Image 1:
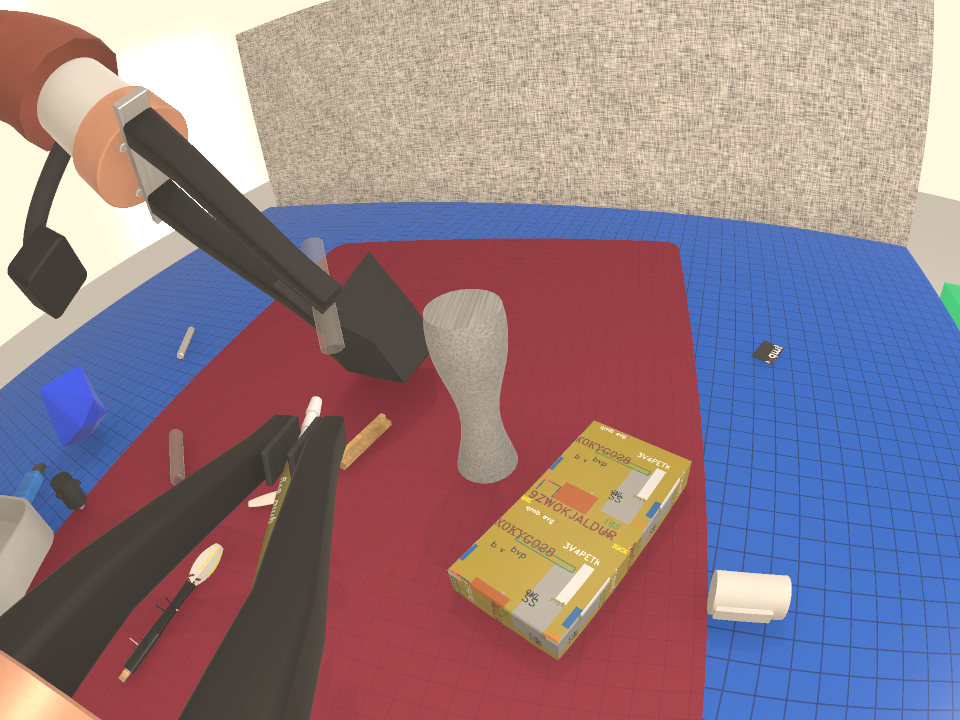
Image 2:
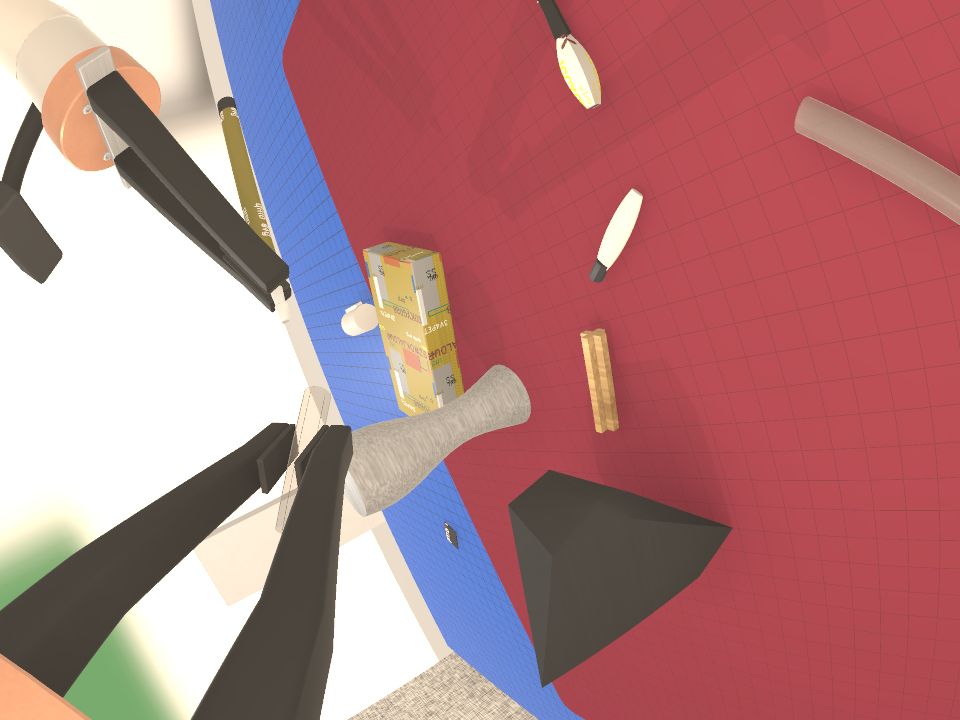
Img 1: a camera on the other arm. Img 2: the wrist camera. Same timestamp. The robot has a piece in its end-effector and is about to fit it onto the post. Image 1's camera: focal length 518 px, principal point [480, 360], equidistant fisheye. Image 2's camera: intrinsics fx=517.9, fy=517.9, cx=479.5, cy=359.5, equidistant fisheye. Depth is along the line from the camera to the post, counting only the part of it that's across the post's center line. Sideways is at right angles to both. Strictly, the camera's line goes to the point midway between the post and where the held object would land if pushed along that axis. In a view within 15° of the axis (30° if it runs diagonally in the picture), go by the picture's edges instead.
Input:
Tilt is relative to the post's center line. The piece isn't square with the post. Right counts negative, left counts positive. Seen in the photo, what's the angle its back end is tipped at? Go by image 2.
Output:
28°
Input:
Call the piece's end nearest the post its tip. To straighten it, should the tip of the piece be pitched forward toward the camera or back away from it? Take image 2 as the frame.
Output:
The tip should be pitched forward toward the camera.
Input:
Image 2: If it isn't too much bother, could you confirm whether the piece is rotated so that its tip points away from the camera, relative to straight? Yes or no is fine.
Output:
Yes
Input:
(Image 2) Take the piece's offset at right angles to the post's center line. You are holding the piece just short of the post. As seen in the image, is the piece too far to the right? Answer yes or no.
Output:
Yes
